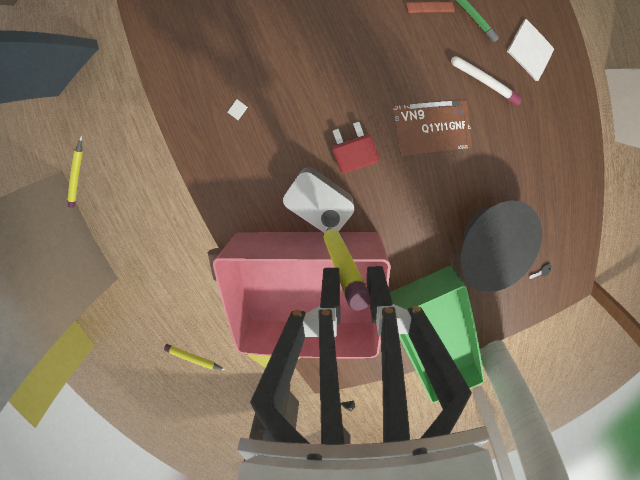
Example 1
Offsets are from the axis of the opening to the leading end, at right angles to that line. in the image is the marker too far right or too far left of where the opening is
too far left

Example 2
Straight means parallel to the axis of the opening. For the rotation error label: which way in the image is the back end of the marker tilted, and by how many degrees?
Right, 11°

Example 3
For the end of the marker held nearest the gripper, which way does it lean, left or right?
right

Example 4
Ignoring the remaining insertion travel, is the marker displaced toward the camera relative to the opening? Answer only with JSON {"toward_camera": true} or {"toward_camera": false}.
{"toward_camera": false}

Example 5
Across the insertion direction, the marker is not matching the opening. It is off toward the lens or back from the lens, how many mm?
Back from the lens, 3.9 mm.
